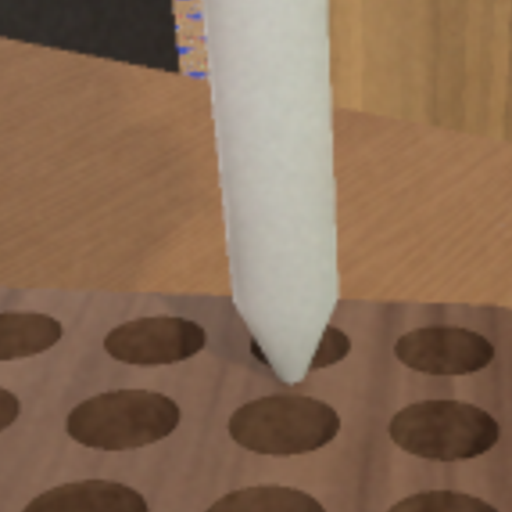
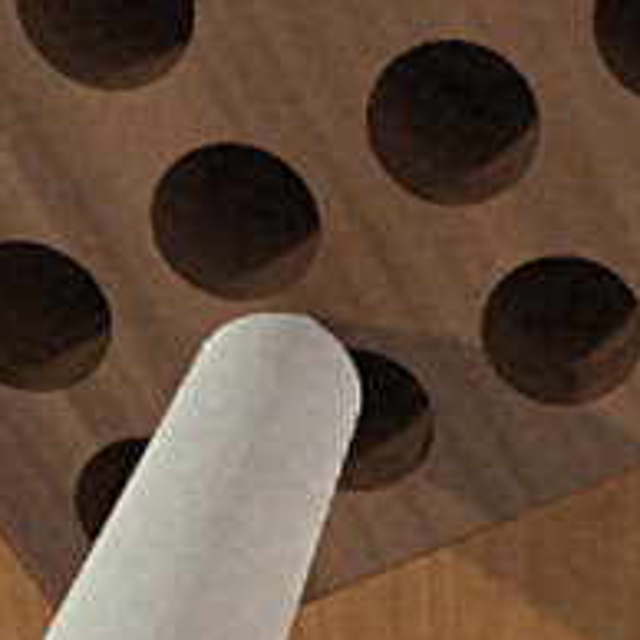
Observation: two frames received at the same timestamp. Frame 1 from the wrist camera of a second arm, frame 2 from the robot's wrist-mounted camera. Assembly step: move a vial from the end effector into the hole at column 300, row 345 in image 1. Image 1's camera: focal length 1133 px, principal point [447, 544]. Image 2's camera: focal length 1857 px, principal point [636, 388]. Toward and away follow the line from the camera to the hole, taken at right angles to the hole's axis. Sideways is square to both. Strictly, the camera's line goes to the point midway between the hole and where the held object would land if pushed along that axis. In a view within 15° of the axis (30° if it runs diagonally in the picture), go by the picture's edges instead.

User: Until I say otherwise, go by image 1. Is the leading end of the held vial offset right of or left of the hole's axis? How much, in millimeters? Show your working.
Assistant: Tip at [291, 376], hole at [300, 345]
Gap along the axis ≈ 0.6 mm
Pushed straight in, it lands at [291, 379]
Its miss has a component of 10.5 px left
Scale that way ≈ 6.64 px/mm
Offset = 10.5 / 6.64 = 1.6 mm
Answer: left, 1.6 mm

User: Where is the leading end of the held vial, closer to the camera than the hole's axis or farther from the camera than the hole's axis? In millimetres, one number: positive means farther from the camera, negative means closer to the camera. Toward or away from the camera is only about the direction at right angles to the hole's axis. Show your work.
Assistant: Image 1: tip at [291, 376], hole at [300, 345]
Image 2: tip at [301, 332], hole at [353, 421]
Let g be the gap along the axis, d the offset away from image 1's camera, and s the offset to the right in image 1
s ≈ -1.6 mm
In image 1 it looks -4.5 mm out along the axis: 0.88 g + 0.48 d = -4.5
In image 2 it looks -7.0 mm across the axis (right is positive): 0.77 d - 0.63 s = -7.0
Solving: g = 0.6 mm, d = -10.4 mm
Answer: -10.4

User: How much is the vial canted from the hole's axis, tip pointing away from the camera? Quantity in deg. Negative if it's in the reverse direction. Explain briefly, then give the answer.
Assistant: Tip at [291, 376]
30 mm back along its center line: [277, 178]
If it were straight, that would be at [280, 176]
The difference has a component of 2.0 px closer to the camera
At about 2.9 px/mm, that's 2.0 / 2.9 = 0.7 mm
Its tail end leans asin(0.7 / 30) = 1° that way, so its tip points farther from the camera
Answer: 1
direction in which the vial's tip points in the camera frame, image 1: [-0.03, 0.76, 0.65]
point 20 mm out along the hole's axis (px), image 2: [322, 526]
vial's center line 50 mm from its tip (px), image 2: [182, 612]
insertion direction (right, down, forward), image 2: [0.00, -0.44, 0.90]
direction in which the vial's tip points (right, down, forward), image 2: [0.00, -0.41, 0.91]
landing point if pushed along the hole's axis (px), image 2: [302, 330]
